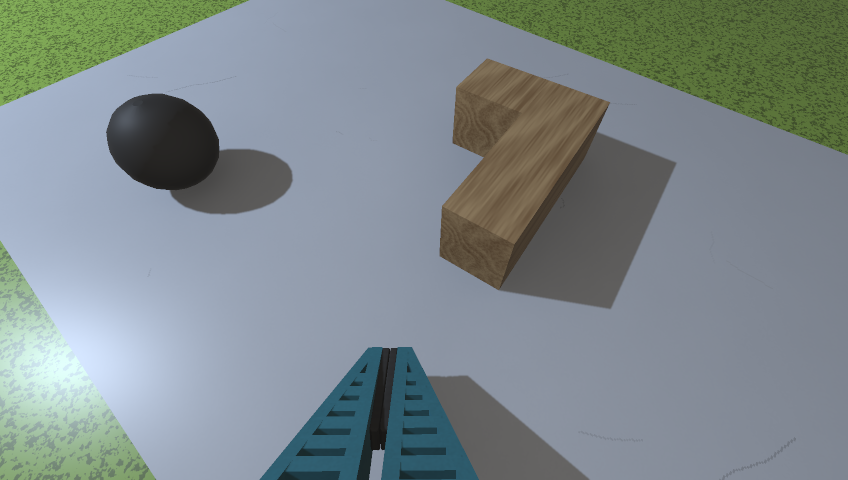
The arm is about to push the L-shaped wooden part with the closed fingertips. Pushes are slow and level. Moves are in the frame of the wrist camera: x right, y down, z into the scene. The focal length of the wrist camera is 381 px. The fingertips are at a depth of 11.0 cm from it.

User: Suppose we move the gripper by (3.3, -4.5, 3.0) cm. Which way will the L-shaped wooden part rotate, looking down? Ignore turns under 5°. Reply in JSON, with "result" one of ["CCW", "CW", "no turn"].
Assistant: {"result": "no turn"}

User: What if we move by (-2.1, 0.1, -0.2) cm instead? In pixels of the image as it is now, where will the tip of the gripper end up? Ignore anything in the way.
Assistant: (313, 363)
